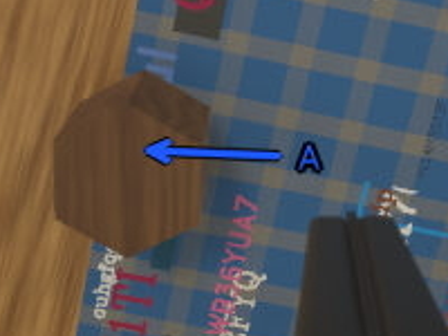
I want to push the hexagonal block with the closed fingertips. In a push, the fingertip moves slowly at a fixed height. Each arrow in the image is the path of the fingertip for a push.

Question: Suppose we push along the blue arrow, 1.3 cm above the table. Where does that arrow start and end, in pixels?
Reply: From (277, 155) to (149, 150)

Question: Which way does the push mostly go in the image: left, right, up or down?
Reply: left

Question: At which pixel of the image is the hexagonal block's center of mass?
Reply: (136, 160)

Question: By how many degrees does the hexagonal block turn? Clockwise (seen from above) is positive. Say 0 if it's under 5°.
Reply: 0
